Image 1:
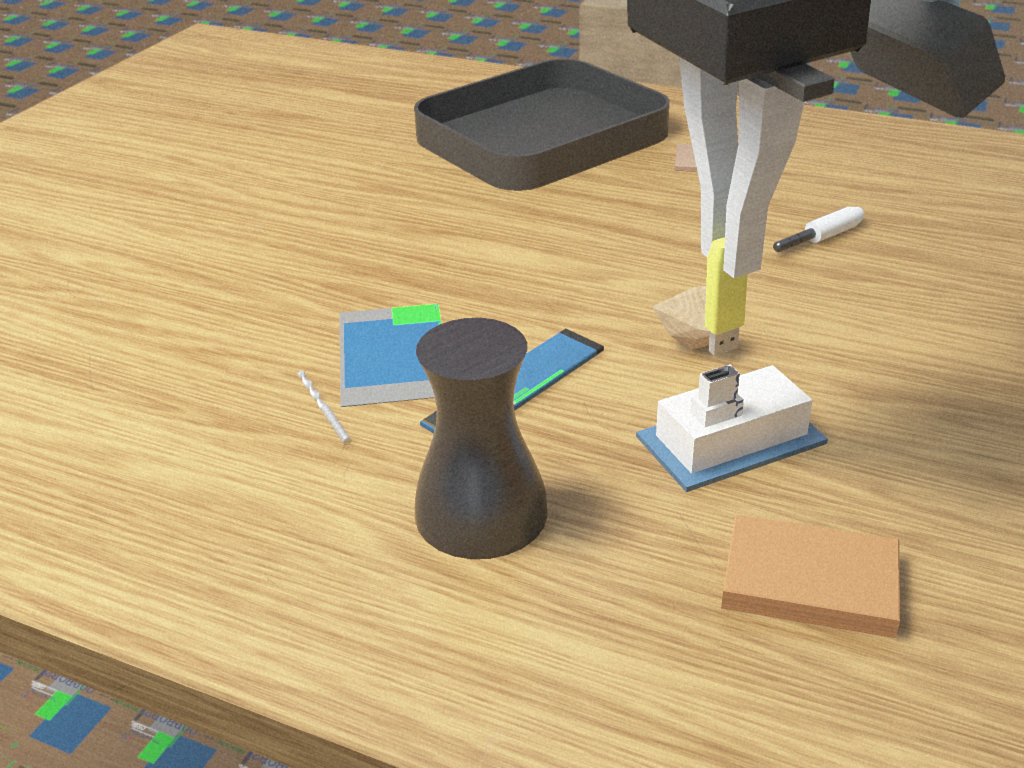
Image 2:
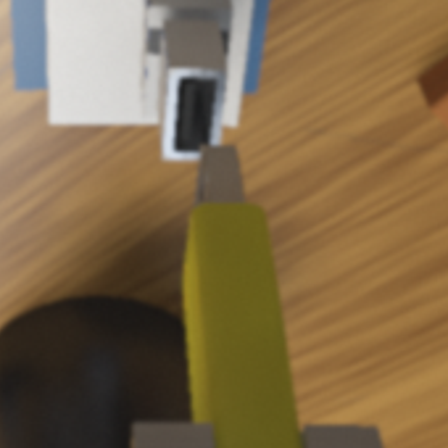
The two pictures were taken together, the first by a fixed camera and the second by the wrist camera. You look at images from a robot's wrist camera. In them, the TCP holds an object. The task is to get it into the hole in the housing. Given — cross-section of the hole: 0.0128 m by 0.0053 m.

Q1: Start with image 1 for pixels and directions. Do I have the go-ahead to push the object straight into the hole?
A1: No. Tilt the object's rear end 2 deg right, pivoting on its leading end. Shift the object 1 mm to the far side. Then guide it straight in.
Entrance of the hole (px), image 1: [719, 373]
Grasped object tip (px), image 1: [723, 349]
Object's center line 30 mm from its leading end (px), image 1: [726, 288]
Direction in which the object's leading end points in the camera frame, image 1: [0.07, 0.80, 0.59]
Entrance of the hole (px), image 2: [194, 115]
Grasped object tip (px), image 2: [214, 180]
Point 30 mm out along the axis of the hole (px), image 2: [216, 268]
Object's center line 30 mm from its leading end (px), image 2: [237, 367]
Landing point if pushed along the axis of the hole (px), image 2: [204, 118]
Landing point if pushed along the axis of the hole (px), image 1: [720, 375]
